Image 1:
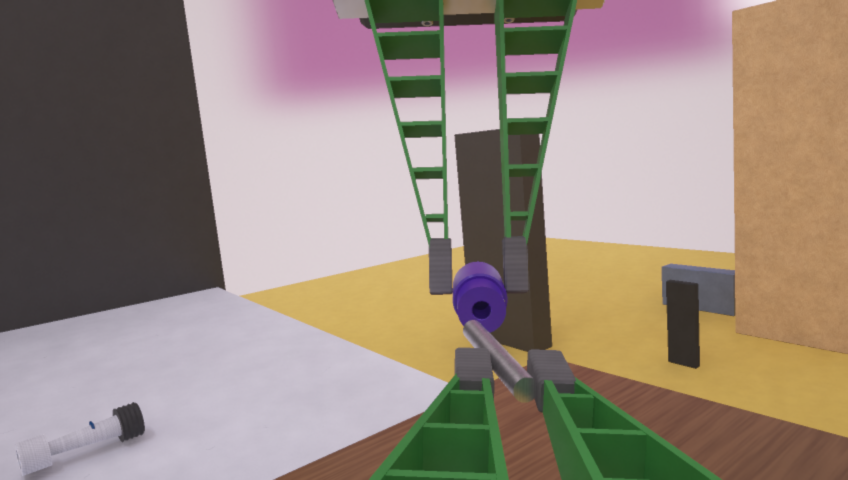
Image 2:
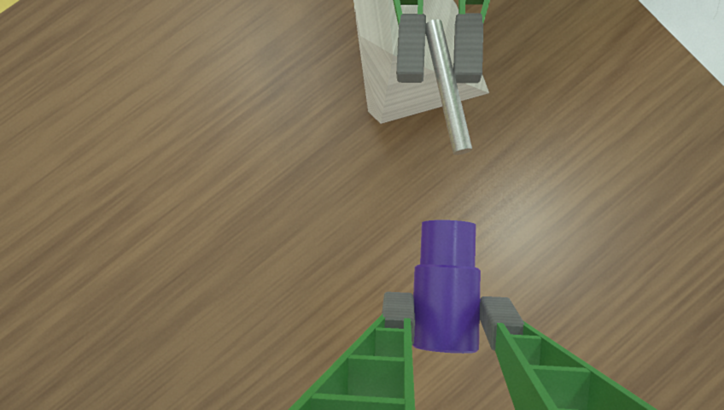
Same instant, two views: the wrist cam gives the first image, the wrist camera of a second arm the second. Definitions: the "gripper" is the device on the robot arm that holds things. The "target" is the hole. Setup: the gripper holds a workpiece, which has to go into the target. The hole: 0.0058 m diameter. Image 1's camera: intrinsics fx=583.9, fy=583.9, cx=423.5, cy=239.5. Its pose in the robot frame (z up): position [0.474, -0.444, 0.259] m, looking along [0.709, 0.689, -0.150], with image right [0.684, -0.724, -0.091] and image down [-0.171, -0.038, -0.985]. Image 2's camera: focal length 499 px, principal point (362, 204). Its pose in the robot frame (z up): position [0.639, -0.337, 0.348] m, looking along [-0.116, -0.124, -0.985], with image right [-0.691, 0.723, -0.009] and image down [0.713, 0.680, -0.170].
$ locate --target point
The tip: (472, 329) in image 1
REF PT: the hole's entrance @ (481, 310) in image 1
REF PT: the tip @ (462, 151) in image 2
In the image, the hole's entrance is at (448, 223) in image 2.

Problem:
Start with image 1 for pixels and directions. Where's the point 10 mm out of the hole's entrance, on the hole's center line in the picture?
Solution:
(483, 319)
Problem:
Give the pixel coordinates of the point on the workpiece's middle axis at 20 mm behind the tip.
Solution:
(495, 355)
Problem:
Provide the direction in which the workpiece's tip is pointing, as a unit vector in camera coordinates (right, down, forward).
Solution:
[-0.19, -0.15, 0.97]
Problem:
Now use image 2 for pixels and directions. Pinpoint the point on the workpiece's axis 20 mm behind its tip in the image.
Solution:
(447, 87)
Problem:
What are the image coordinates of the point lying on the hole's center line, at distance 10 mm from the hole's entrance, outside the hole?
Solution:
(449, 189)
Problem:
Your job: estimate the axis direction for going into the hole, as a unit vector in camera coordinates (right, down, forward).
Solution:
[-0.06, 0.99, -0.16]
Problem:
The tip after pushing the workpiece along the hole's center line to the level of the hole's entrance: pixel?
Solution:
(460, 224)
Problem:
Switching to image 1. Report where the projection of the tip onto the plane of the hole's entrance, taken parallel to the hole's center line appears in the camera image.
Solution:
(470, 309)
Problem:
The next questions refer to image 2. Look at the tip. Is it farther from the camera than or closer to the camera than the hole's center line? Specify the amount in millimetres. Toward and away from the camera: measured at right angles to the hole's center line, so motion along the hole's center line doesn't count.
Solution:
0 mm
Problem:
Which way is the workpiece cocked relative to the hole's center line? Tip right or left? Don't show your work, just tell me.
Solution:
right
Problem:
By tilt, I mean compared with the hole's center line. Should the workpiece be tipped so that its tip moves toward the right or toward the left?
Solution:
Its tip should move toward the left.
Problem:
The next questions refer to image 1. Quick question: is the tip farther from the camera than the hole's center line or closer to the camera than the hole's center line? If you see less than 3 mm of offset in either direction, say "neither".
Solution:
neither
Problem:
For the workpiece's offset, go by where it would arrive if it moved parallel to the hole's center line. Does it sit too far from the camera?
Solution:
No.
